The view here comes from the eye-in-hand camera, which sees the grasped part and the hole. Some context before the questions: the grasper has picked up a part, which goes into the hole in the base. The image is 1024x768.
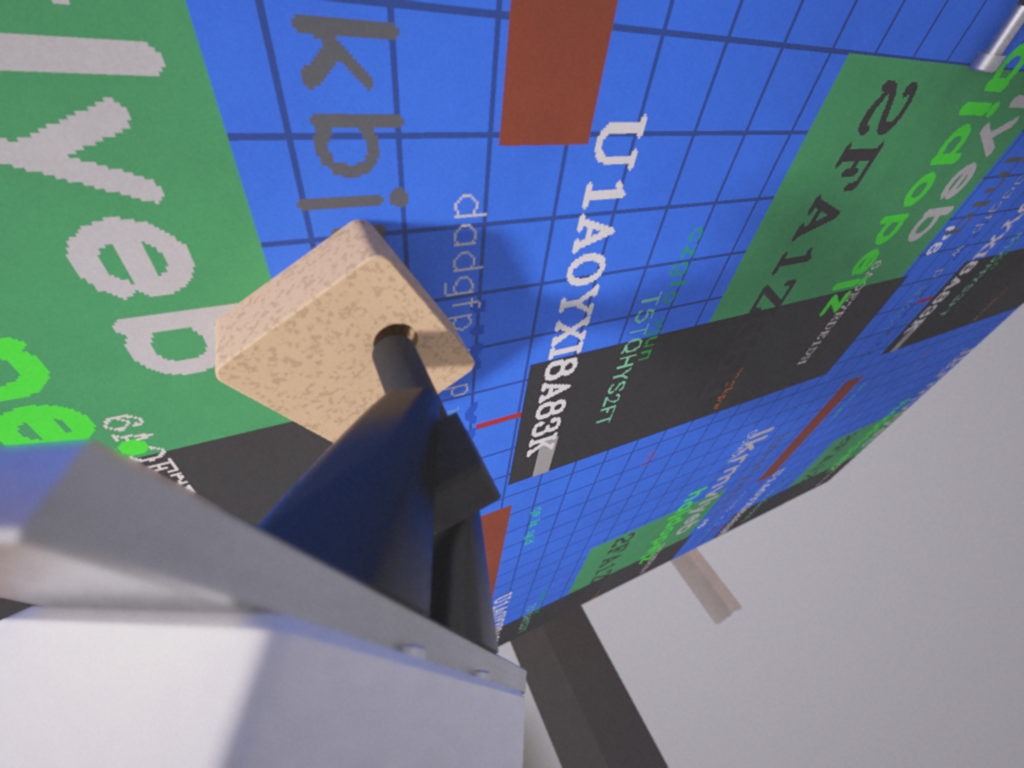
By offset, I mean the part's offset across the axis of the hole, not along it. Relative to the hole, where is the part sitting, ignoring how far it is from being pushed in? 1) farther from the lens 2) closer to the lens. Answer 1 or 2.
1
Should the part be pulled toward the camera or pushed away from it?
pulled
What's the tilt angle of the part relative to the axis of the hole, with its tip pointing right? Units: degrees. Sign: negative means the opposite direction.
0.0
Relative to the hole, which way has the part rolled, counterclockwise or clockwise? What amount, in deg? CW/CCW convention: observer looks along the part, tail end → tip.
clockwise, 11.6°
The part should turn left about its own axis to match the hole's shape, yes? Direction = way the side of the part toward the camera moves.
yes
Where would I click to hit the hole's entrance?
(396, 341)
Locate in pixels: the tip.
(394, 352)
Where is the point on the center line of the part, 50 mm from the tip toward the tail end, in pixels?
(455, 499)
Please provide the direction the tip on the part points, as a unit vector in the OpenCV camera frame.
[-0.43, -0.66, 0.62]
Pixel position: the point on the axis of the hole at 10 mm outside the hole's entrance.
(405, 364)
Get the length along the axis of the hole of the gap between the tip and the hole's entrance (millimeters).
1.6 mm
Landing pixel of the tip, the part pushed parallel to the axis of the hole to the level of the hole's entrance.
(392, 349)
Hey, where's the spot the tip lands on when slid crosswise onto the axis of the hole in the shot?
(397, 345)
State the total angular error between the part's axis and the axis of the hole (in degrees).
0.0°
